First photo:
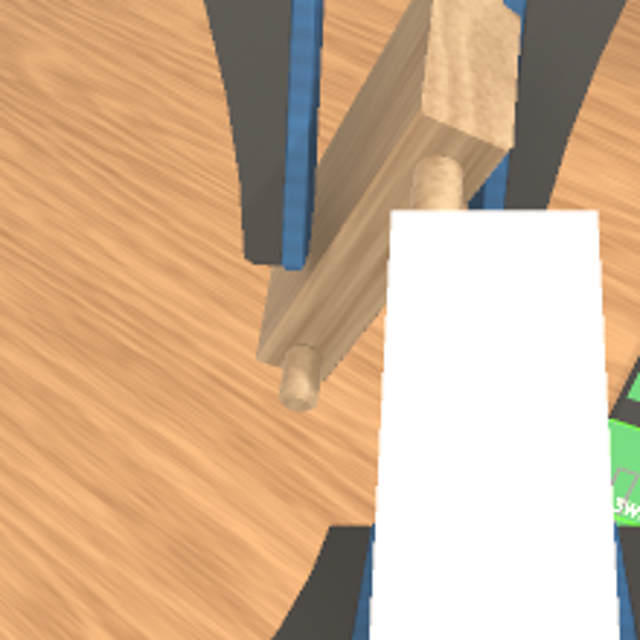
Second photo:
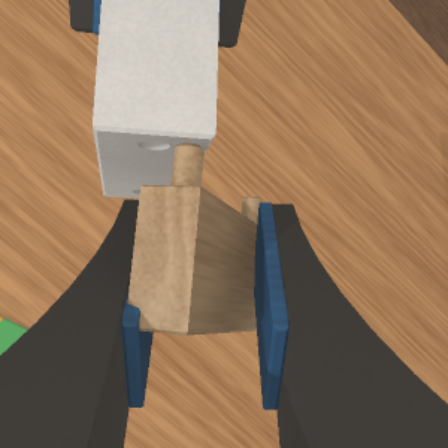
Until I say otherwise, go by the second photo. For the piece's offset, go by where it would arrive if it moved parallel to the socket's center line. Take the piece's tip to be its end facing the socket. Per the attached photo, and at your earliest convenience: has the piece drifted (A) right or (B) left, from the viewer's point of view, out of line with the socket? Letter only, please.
A

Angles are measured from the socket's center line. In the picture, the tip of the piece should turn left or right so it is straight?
left

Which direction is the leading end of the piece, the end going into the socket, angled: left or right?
right

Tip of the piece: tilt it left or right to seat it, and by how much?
Left by 3.2°

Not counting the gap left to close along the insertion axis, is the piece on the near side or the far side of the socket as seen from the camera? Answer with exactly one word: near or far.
near

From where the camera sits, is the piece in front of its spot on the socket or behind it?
in front
